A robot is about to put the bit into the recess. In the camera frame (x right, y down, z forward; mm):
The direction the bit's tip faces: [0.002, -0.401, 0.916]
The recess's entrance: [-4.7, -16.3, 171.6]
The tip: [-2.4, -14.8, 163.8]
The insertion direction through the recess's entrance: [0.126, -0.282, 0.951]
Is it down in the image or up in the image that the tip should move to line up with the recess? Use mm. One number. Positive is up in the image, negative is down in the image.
-1
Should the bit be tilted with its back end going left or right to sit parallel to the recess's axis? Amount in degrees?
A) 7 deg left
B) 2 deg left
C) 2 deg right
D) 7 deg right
A
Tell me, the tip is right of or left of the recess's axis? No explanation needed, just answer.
right
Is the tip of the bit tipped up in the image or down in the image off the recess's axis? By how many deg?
up, 7 deg
